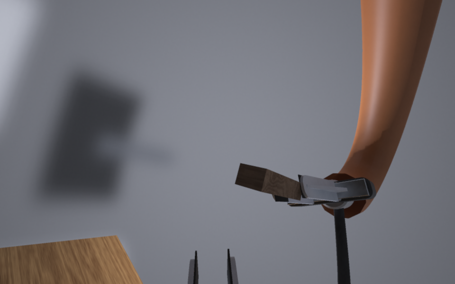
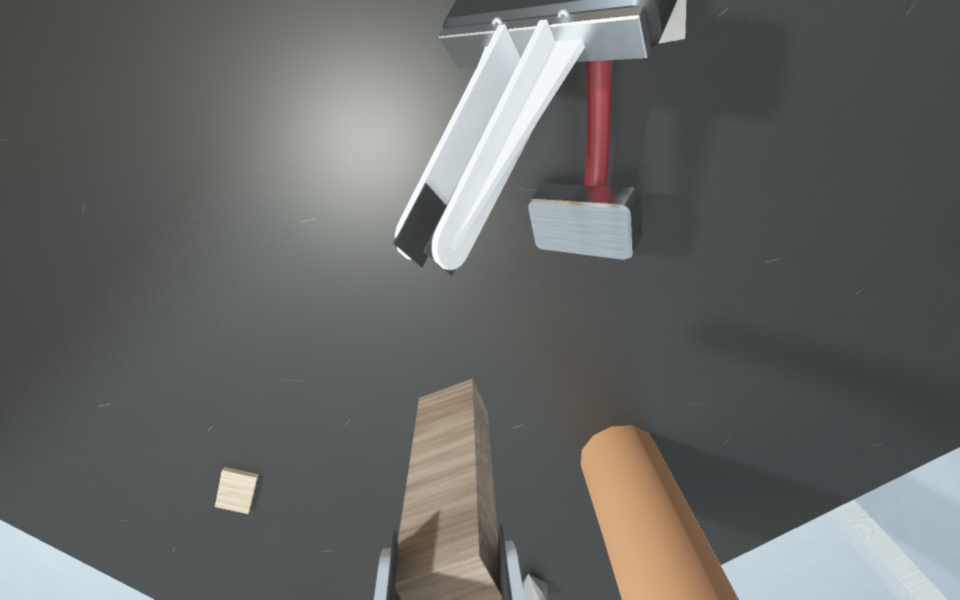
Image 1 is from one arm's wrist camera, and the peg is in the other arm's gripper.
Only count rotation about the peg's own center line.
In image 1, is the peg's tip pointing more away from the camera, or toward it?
toward
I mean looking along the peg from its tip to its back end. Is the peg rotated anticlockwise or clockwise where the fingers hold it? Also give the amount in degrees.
clockwise, 22 degrees
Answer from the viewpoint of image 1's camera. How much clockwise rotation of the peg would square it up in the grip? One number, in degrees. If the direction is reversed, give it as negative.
-22
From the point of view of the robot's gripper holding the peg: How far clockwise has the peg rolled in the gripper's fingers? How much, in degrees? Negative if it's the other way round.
-22
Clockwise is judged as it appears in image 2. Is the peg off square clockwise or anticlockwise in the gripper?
anticlockwise
